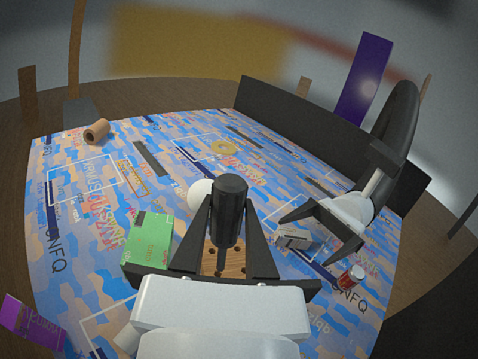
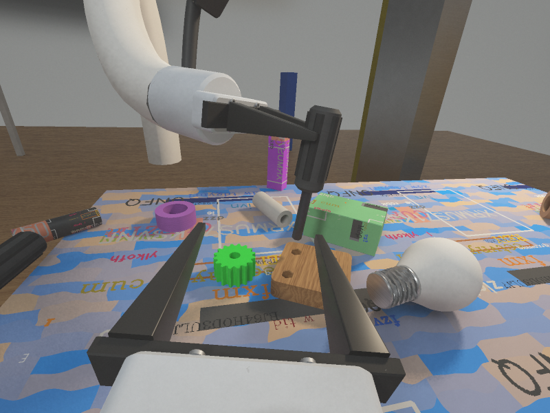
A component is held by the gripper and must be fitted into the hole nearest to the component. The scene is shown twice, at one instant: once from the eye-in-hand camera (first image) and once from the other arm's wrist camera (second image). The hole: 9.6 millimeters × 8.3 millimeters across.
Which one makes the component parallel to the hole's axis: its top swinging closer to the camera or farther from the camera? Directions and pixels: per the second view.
Closer
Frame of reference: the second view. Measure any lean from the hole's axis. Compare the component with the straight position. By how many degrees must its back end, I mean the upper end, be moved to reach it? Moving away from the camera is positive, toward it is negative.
-5°
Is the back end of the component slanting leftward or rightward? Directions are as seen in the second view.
It slants rightward.
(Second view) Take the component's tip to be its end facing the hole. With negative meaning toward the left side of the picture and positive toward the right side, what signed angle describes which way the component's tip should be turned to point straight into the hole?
+7°
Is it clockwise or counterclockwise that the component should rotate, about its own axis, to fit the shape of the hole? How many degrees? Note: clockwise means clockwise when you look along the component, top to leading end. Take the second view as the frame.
Unclear from this view: probably between 4° clockwise and 28° counterclockwise. A closer look or another angle would help.
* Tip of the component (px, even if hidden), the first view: x=220, y=269
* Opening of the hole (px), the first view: x=217, y=274
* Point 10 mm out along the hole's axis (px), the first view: x=219, y=270
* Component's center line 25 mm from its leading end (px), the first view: x=221, y=255
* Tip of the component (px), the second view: x=296, y=238
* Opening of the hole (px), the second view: x=296, y=251
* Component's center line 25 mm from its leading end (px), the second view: x=302, y=213
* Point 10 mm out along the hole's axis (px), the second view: x=296, y=242
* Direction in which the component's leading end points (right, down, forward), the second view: [-0.17, 0.91, 0.37]
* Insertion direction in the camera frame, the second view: [-0.05, 0.90, 0.43]
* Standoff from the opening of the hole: 14.0 mm
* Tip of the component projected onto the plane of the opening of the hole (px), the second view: x=295, y=251
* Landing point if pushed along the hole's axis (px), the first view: x=218, y=274
